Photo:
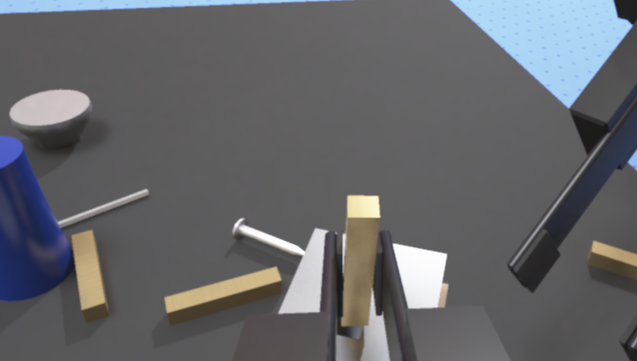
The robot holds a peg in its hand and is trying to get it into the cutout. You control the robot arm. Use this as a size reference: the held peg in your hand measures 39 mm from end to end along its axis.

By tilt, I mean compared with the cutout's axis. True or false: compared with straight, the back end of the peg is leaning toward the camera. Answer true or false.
false

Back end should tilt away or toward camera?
toward

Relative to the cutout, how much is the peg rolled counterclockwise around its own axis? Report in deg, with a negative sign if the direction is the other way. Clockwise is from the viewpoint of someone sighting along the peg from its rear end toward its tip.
16

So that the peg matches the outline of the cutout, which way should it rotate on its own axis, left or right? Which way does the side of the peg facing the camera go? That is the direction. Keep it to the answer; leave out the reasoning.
Left

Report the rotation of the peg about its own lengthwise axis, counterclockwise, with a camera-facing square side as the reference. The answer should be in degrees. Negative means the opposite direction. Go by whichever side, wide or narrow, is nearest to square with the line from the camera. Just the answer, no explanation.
5

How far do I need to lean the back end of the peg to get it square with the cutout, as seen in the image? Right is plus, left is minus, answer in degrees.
-2°

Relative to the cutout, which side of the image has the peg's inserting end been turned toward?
Left

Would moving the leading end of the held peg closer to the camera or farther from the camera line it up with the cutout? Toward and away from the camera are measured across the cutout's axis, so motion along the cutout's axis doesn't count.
Closer

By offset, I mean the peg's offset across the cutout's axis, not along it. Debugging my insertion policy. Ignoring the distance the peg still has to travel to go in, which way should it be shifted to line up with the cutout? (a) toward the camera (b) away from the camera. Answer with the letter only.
a
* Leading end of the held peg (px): [354, 314]
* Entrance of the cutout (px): [348, 322]
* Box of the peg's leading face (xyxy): [341, 303, 368, 326]
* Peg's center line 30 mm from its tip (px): [361, 234]
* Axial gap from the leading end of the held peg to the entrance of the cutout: 2.5 mm
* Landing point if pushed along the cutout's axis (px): [354, 320]
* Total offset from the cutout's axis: 1.8 mm
